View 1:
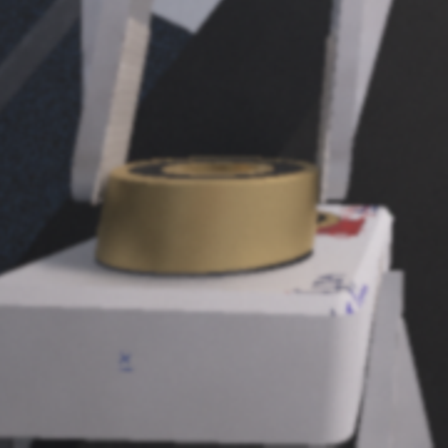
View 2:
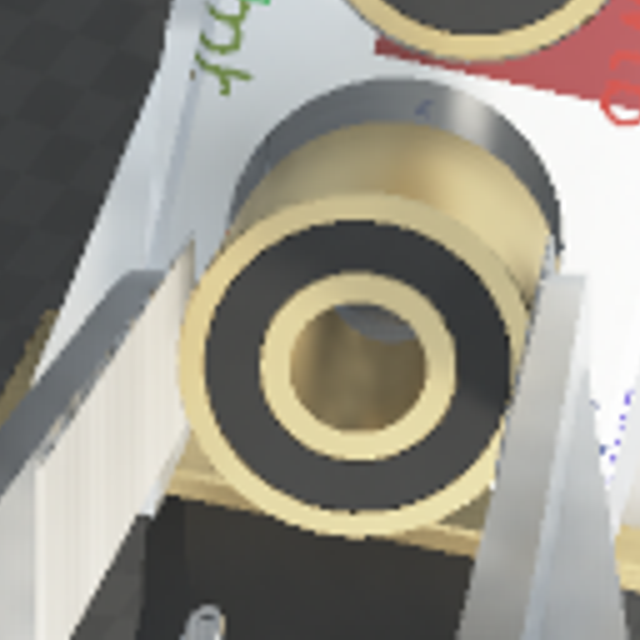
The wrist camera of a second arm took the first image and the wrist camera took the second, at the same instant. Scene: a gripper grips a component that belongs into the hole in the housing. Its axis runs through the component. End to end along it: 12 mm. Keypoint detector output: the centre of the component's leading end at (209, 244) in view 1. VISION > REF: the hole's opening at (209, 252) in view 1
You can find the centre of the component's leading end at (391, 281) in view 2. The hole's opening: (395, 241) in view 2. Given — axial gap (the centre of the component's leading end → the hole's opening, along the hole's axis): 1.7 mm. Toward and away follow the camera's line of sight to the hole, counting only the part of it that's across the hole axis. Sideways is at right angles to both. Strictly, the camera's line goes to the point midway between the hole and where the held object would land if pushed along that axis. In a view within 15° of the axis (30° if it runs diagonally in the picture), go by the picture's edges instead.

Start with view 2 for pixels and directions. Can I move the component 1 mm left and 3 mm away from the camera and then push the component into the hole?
Not yet. That move goes the wrong way. Shift the component 1 mm left and 3 mm toward the camera. Then slide it straight in.

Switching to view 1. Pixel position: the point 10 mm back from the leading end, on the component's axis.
(218, 179)

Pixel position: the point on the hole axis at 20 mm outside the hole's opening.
(227, 127)

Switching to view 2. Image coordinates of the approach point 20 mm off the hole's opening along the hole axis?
(339, 384)

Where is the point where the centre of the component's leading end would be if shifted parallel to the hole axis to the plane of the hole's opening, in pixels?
(396, 270)

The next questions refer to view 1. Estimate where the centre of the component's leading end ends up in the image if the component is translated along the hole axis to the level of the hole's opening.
(208, 256)
